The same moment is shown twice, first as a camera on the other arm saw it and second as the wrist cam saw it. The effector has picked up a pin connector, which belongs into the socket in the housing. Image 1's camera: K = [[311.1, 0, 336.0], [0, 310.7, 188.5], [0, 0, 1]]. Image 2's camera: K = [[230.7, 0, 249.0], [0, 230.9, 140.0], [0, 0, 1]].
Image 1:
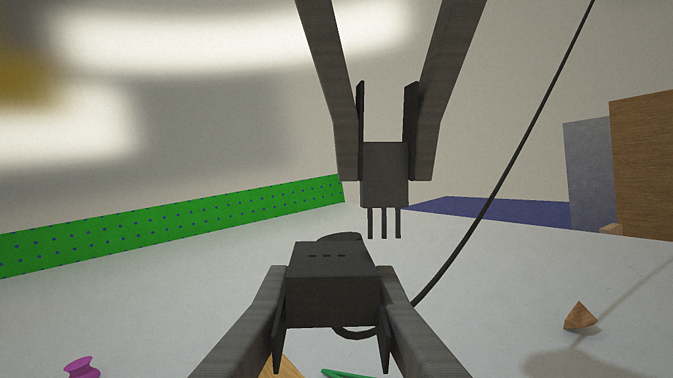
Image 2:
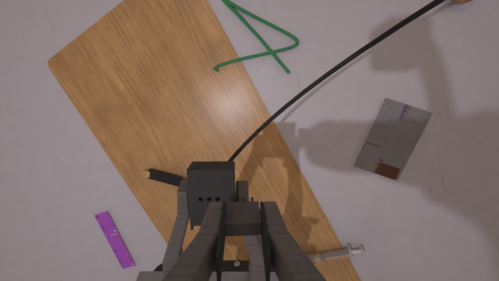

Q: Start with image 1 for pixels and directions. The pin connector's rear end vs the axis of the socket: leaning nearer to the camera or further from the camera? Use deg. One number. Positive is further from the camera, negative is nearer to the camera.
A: 6
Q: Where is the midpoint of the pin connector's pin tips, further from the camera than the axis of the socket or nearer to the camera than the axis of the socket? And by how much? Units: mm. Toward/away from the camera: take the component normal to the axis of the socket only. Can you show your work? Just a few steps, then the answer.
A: Image 1: tip at (384, 238), socket at (327, 255)
Image 2: tip at (243, 198), socket at (209, 199)
Let g be the gap along the axis, d the offset away from image 1's camera, and s the offset to the right in image 1
s ≈ 20.1 mm
In image 1 it looks 5.7 mm out along the axis: 0.95 g + 0.31 d - 0.03 s = 5.7
In image 2 it looks -5.1 mm out along the axis: 0.49 g - 0.86 d - 0.15 s = -5.1
Solving: g = 4.9 mm, d = 5.2 mm
=> 5.2 mm further
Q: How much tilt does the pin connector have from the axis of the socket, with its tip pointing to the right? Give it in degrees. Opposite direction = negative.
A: 1
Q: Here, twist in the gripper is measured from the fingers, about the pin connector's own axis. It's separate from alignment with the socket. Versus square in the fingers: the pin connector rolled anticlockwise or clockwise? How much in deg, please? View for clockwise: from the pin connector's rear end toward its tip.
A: 2° anticlockwise
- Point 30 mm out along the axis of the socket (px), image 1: (326, 169)
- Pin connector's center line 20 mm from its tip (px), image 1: (383, 182)
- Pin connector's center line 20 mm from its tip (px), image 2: (243, 214)
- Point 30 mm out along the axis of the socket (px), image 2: (200, 230)
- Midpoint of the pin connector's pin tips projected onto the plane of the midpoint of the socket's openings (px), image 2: (243, 194)
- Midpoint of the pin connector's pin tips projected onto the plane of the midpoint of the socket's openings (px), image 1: (384, 251)
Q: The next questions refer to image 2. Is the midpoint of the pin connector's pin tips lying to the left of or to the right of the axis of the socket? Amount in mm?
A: 19.9 mm right
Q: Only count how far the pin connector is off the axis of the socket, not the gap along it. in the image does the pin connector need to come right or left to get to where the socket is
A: left
